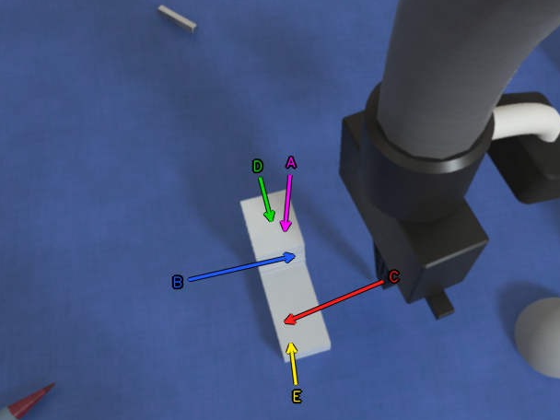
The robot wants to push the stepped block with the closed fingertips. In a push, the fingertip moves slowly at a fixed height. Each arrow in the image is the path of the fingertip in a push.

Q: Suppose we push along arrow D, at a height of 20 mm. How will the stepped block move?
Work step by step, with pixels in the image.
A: The push goes from [260, 178] to [270, 220].
In the image, it goes mostly down.
The center of mass is at [281, 261].
The push's line passes through the center of mass.
Pushing down, through the center of mass, slides it with almost no turn.
Answer: It slides along with almost no turn.
